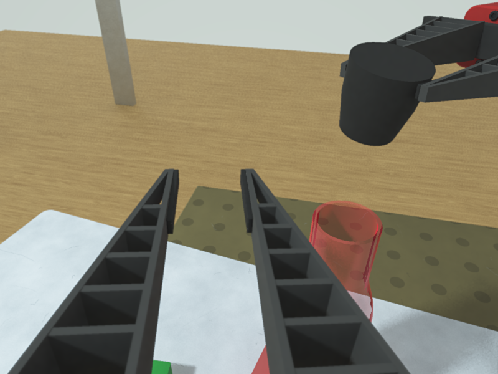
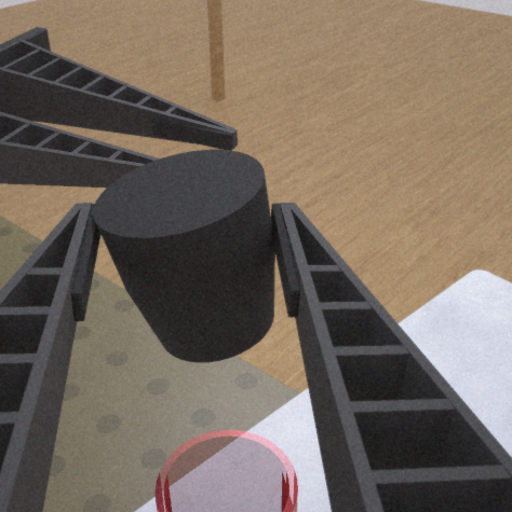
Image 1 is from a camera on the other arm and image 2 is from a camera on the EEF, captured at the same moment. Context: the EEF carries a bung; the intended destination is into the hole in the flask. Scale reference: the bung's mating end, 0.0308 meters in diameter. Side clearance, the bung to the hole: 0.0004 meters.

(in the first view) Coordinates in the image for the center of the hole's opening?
[347, 220]
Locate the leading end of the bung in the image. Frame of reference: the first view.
[366, 128]
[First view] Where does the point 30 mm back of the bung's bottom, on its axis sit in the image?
[390, 65]
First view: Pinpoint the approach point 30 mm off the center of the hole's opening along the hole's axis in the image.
[357, 172]
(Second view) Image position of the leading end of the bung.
[216, 321]
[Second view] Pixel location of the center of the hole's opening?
[226, 485]
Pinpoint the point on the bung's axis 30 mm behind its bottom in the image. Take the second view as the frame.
[181, 199]
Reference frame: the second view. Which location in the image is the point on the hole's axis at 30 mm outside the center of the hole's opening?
[222, 401]
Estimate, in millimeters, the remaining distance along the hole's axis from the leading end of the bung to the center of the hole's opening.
53 mm
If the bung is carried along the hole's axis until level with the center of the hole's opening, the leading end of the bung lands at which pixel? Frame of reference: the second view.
[225, 484]
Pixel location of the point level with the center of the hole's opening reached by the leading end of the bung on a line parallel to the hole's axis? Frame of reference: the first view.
[347, 221]
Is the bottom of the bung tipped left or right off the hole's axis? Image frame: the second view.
right
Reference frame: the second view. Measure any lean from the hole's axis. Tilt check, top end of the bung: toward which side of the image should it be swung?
Right
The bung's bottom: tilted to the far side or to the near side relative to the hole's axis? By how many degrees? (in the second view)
near side, 2°
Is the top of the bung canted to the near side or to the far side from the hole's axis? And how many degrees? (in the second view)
far side, 2°
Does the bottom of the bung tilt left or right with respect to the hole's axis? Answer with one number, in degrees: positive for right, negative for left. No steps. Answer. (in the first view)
-7
